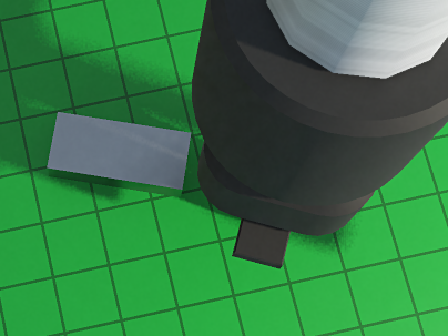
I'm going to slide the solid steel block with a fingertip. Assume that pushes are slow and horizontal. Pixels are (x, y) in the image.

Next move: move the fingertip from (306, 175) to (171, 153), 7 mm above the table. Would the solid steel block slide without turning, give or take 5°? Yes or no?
Yes
